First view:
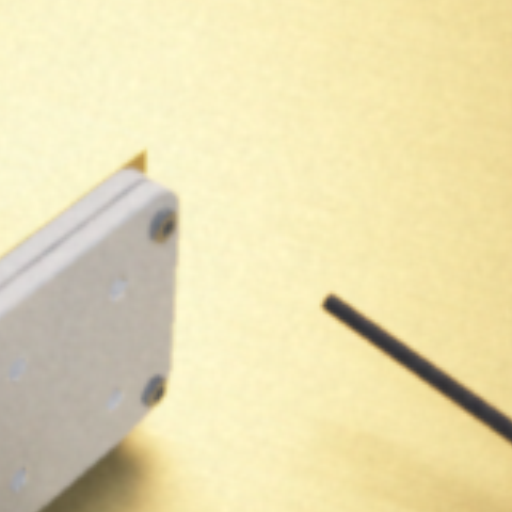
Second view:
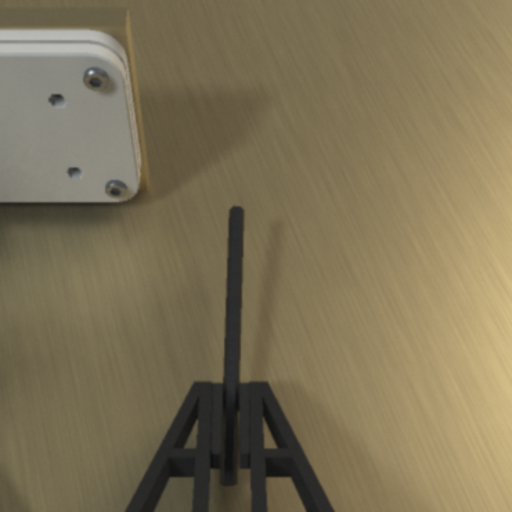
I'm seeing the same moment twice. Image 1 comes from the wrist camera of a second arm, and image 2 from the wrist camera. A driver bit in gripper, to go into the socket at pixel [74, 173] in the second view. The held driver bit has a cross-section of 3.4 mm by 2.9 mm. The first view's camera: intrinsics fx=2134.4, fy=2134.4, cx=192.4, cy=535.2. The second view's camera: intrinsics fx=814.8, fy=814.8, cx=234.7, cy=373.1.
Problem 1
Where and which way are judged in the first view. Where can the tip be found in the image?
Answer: (325, 300)
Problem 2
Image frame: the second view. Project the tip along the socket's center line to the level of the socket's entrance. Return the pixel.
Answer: (236, 169)
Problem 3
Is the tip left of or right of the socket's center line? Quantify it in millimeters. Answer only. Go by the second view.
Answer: right, 36 mm
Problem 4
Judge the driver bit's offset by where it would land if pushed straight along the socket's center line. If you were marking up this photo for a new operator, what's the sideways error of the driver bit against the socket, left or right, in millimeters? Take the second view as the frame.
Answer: Right, 36 mm
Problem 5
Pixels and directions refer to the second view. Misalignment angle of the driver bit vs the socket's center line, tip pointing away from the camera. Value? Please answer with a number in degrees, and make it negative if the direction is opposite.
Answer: -9
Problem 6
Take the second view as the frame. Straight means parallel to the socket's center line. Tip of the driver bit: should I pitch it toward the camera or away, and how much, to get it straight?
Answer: Away, 9°
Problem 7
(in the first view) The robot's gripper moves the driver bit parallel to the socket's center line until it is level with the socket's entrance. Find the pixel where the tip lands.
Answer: (264, 268)
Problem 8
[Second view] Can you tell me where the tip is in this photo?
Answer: (236, 209)
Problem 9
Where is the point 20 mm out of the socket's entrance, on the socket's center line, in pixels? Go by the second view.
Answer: (65, 242)
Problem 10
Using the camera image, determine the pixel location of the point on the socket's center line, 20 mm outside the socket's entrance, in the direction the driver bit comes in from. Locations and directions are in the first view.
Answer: (226, 461)
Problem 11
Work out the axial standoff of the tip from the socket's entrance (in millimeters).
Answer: 12 mm
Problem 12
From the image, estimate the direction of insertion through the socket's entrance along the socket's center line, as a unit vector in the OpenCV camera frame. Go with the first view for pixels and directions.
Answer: [-0.80, -0.47, 0.38]
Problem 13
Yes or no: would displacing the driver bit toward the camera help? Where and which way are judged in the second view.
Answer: No
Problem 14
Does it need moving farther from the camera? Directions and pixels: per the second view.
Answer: Yes.
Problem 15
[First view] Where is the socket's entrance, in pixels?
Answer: (114, 398)
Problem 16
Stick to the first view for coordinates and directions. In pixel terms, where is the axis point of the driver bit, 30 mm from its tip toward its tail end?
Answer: (484, 412)
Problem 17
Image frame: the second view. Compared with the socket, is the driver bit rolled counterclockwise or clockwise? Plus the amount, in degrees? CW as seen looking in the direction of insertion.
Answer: Unclear from this view: somewhere between 27 degrees clockwise and 4 degrees counterclockwise. A closer look or another angle would help.
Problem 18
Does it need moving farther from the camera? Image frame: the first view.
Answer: No.
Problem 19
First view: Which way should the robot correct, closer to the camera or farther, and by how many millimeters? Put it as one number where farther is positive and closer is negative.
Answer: -24 mm
